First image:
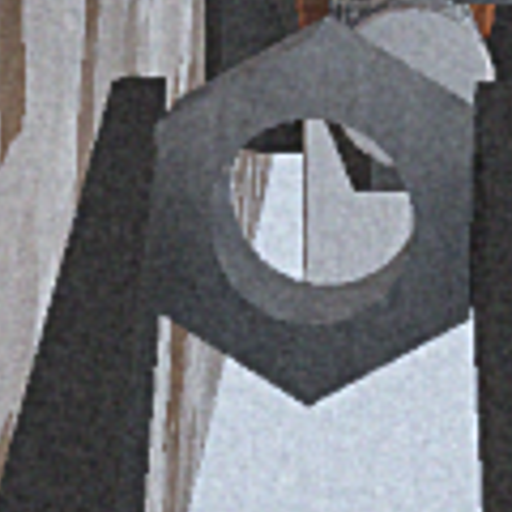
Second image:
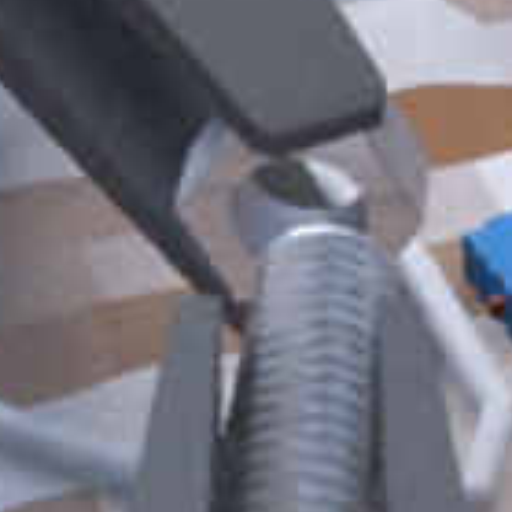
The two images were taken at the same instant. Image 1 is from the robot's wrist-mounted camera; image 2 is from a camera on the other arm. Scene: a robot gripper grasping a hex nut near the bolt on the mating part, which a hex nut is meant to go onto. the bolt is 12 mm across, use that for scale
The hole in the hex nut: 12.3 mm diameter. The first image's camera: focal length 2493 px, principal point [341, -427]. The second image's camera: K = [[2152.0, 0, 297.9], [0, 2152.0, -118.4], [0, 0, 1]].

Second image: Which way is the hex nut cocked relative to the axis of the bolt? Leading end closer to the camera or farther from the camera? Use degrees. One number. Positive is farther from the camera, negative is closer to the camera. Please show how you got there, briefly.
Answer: Leading end at [298, 217]
10 mm back along its center line: [310, 155]
If it were straight, that would be at [310, 148]
The difference has a component of 7.4 px farther from the camera
At about 8.62 px/mm, that's 7.4 / 8.62 = 0.9 mm
Its back end leans asin(0.9 / 10) = 5° that way, so its leading end points closer to the camera
Answer: -5

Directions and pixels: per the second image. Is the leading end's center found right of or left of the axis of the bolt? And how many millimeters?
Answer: 3.4 mm left

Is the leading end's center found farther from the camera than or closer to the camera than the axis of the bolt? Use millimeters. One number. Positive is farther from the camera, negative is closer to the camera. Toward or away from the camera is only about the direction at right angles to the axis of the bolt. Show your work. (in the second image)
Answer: Leading end at [298, 217], bolt at [329, 280]
Gap along the axis ≈ 14.9 mm
Pushed straight on, it lands at [277, 333]
Its miss has a component of 60.9 px farther from the camera
Scale that way ≈ 9.31 px/mm
Offset = 60.9 / 9.31 = 6.5 mm
Answer: 6.5
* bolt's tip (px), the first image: [412, 86]
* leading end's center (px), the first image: [325, 187]
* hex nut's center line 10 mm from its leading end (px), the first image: [311, 221]
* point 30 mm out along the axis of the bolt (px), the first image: [429, 167]
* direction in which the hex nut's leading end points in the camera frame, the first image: [0.08, 0.04, 1.00]
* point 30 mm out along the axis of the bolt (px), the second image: [362, 64]
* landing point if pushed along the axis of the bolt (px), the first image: [326, 146]

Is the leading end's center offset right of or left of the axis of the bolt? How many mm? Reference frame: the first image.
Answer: 6.1 mm left

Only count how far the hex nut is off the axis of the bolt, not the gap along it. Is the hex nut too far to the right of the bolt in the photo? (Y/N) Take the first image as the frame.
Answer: N

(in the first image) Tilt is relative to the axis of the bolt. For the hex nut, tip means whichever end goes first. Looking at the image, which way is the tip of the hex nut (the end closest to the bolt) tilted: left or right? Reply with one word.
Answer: right

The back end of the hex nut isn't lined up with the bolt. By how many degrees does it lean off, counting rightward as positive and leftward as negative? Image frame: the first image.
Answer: -5°
